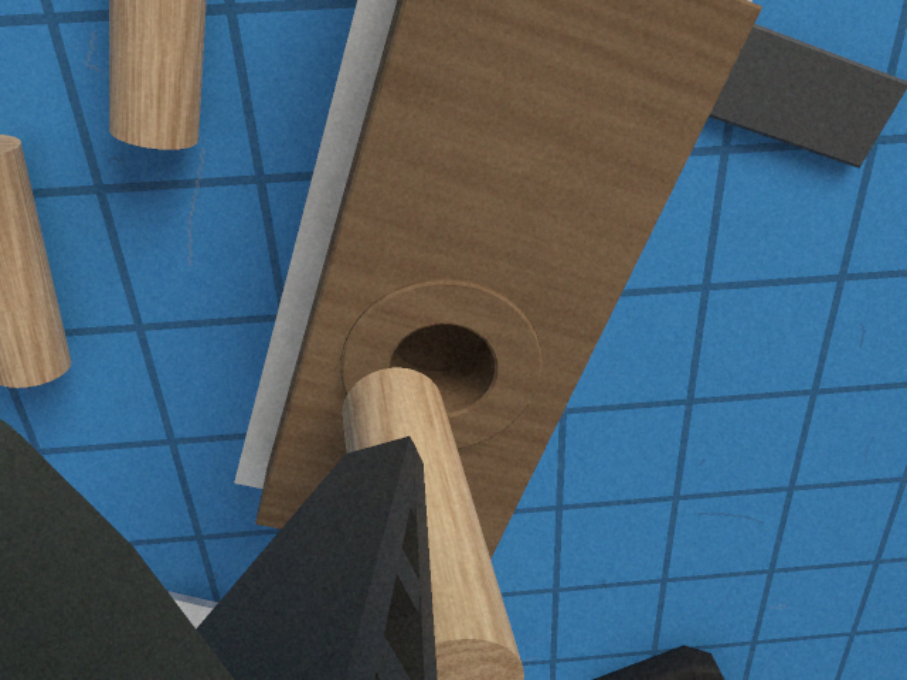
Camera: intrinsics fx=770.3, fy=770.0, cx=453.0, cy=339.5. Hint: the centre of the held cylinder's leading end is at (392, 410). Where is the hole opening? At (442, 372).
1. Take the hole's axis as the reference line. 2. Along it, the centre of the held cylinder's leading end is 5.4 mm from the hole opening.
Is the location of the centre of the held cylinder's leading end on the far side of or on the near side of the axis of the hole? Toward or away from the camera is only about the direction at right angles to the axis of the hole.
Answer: Far side
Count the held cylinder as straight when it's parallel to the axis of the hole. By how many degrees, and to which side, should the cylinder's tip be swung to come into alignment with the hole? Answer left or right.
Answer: 6 degrees, right
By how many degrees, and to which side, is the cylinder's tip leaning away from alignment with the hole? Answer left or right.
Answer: 6 degrees, left
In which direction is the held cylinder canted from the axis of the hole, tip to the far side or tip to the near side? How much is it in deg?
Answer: 1 degree to the near side
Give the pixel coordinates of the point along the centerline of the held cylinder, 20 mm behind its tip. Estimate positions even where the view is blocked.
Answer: (412, 505)
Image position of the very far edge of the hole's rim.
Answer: (444, 415)
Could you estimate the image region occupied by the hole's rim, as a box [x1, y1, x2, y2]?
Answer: [389, 326, 495, 415]
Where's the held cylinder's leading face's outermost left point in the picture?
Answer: (342, 416)
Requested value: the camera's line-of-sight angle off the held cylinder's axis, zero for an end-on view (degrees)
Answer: 37
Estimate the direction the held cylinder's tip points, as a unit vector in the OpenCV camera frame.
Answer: [-0.19, -0.51, 0.84]
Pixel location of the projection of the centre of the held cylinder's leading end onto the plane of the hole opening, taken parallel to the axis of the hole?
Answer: (392, 388)
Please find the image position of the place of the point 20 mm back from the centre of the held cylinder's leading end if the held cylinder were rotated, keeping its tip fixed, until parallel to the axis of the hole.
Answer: (394, 506)
